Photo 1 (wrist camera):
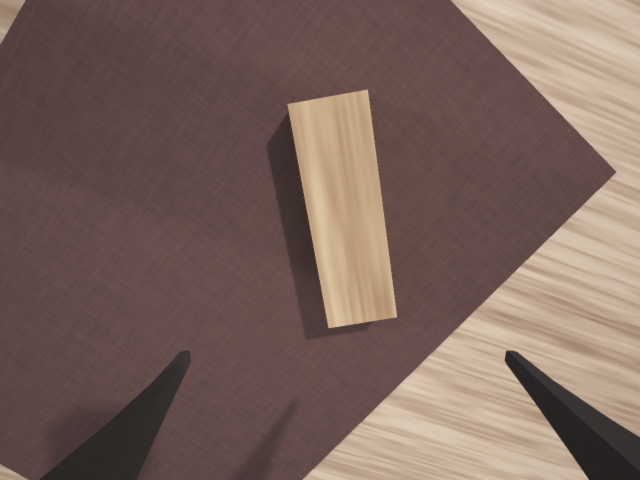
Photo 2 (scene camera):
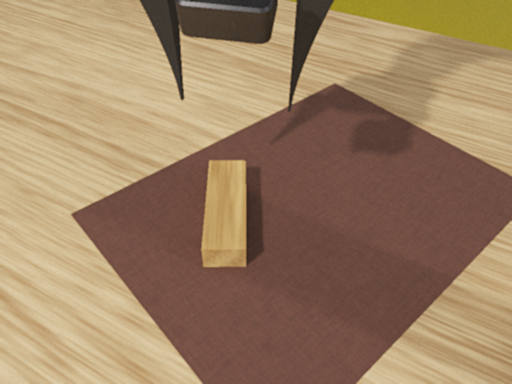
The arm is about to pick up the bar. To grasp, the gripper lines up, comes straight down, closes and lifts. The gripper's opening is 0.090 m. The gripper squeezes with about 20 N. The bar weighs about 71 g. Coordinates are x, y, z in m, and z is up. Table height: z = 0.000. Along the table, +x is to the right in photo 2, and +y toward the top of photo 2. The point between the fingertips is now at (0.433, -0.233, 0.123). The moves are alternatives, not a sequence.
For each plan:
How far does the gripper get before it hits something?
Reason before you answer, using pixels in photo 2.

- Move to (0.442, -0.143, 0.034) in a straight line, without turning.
Path of the gripper's tip: (235, 105) to (246, 128)
Height above the table: 0.123 m to 0.034 m
Nothing is in the way.
Answer: All the way

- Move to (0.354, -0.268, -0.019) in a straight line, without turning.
Path of the gripper's tip: (235, 105) to (158, 241)
Height above the table: 0.123 m to -0.019 m
After 0.115 m, a finger hits the bar at (224, 209).
Answer: About 0.115 m

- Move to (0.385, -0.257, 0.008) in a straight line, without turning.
Path of the gripper's tip: (235, 105) to (186, 216)
Height above the table: 0.123 m to 0.008 m
After 0.109 m, a finger hits the bar at (238, 207).
Answer: About 0.109 m

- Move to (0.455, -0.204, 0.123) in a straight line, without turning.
Path of the gripper's tip: (235, 105) to (260, 87)
Height above the table: 0.123 m to 0.123 m
Nothing is in the way.
Answer: All the way

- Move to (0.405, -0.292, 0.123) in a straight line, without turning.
Path of the gripper's tip: (235, 105) to (194, 147)
Height above the table: 0.123 m to 0.123 m
Nothing is in the way.
Answer: All the way
